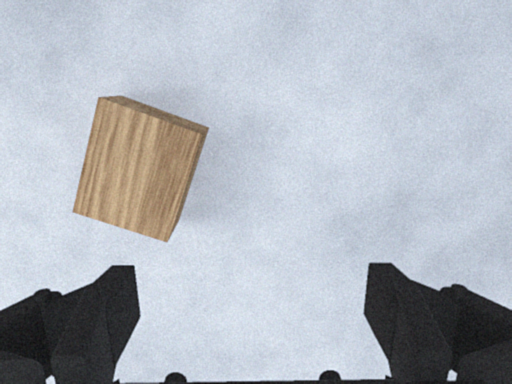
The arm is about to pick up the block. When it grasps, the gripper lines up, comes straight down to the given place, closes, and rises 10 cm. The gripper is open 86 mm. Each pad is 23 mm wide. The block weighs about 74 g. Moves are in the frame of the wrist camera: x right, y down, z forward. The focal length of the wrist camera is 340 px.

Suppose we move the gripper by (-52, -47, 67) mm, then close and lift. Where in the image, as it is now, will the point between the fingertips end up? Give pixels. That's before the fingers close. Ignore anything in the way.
(162, 175)

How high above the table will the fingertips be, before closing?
25 mm

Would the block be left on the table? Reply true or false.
true

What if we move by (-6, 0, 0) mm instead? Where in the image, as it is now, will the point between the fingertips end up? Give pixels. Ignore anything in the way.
(235, 290)

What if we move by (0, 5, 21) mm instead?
(251, 287)

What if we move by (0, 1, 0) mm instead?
(252, 292)
